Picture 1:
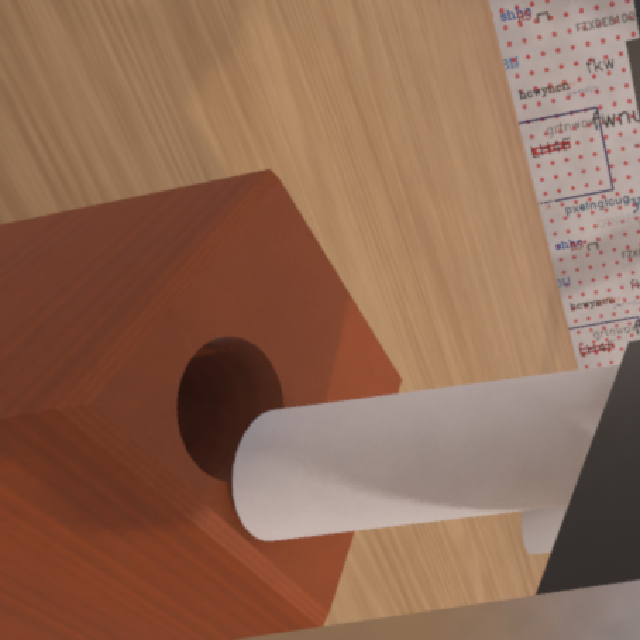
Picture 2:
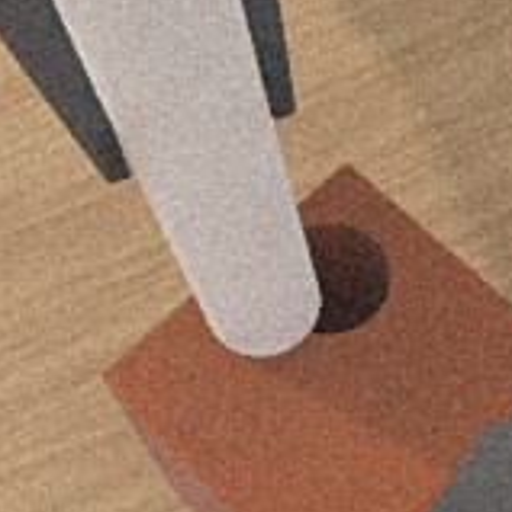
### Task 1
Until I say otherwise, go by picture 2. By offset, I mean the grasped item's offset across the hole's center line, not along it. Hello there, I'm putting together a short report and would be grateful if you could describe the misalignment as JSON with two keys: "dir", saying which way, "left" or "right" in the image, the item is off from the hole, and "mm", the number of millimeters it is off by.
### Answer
{"dir": "left", "mm": 13.3}

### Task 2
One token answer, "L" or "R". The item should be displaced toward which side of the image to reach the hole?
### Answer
R

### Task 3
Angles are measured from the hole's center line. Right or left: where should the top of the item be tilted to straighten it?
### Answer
right

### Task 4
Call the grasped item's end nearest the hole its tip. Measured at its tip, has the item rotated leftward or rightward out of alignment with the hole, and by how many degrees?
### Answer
Rightward, 3°

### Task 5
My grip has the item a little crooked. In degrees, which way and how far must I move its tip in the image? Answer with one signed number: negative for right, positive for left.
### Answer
3°

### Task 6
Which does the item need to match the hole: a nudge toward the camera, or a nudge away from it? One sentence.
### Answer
It needs a nudge away from the camera.

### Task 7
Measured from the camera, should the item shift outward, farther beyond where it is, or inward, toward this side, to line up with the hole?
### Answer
Outward

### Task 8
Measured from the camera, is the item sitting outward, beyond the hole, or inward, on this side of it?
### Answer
Inward
